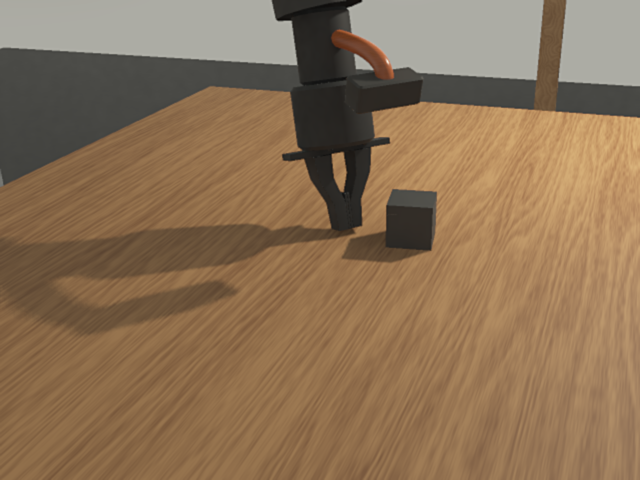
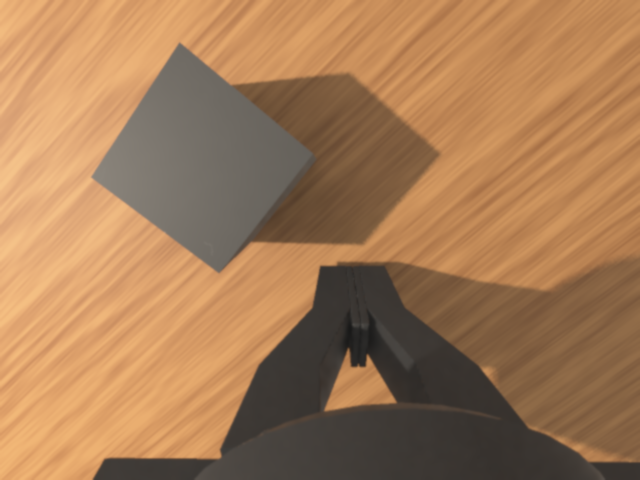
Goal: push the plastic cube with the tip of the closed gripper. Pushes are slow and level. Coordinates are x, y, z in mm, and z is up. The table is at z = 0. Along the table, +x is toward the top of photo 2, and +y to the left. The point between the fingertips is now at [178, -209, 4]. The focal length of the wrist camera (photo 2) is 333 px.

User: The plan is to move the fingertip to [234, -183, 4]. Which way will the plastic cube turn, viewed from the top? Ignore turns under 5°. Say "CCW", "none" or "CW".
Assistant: CCW
